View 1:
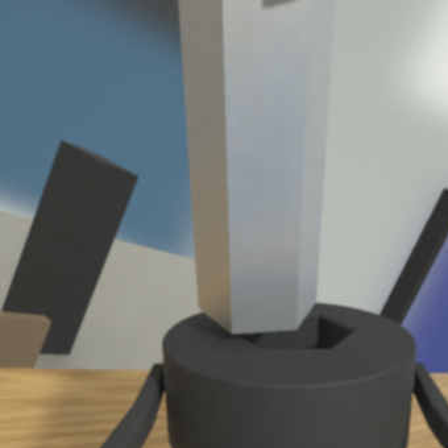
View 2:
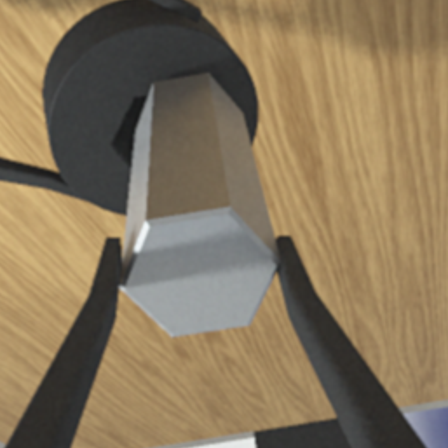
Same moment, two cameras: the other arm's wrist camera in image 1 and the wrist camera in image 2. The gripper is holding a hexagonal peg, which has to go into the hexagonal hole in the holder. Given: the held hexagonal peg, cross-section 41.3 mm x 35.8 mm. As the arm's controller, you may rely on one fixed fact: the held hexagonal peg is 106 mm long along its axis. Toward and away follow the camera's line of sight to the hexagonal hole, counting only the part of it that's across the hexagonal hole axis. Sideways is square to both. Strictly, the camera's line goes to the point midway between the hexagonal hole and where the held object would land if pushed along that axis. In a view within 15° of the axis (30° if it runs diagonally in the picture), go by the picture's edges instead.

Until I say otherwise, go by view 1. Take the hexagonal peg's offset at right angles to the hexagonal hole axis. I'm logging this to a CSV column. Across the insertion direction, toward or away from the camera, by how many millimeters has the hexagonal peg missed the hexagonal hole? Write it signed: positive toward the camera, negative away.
-2.2
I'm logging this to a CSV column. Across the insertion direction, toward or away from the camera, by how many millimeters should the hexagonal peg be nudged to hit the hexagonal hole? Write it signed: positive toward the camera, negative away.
2.2
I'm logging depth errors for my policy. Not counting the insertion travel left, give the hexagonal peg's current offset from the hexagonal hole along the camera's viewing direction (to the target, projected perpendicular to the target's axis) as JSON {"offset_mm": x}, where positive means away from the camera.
{"offset_mm": 2.2}
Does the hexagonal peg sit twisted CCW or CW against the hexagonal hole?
It sits twisted 7° CCW.
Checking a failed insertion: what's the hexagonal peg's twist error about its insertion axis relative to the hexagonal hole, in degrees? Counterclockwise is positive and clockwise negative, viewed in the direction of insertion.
7°
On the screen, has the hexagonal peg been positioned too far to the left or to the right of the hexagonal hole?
It has been positioned too far to the left.
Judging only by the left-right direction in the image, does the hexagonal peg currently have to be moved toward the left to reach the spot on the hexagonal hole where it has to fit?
No
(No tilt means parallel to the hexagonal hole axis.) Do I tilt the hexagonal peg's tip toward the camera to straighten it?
Yes.
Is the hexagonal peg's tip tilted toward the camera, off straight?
No.
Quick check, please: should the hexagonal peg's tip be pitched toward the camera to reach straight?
Yes
